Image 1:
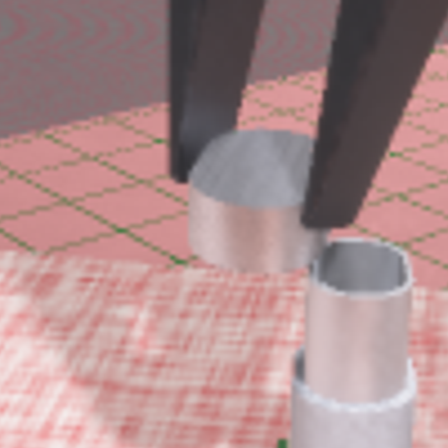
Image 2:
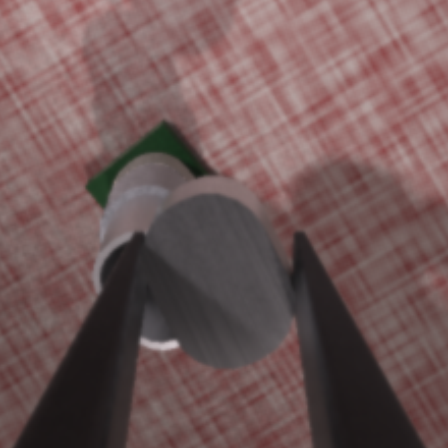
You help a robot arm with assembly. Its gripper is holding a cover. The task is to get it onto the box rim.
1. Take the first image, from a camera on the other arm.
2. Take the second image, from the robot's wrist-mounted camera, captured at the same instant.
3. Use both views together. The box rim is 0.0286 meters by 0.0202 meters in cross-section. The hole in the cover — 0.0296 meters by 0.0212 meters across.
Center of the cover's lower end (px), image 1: (262, 230)
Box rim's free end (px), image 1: (359, 266)
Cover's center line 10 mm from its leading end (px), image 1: (264, 183)
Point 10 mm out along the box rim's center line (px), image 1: (362, 218)
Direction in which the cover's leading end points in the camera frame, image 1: [-0.11, 0.87, 0.47]
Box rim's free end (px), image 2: (151, 290)
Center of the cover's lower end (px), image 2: (221, 254)
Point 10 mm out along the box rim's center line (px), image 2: (147, 314)
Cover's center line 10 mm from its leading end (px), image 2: (218, 273)
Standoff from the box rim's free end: 6 mm
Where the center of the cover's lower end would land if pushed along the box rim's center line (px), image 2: (220, 241)
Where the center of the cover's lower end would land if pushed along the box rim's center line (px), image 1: (261, 261)

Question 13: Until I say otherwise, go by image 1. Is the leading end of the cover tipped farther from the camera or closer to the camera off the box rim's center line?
Farther

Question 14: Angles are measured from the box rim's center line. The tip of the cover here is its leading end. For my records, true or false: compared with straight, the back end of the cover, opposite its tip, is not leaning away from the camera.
True

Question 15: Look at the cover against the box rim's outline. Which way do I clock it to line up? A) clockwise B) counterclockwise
B

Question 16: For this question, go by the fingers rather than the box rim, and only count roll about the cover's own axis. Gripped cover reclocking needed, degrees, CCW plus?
-27°

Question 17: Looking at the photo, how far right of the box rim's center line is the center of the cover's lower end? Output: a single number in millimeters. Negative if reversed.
-19

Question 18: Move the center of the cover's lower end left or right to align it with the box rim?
Right

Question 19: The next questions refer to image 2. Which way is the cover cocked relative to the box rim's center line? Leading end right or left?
Right

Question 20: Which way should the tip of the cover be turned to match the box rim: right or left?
Left
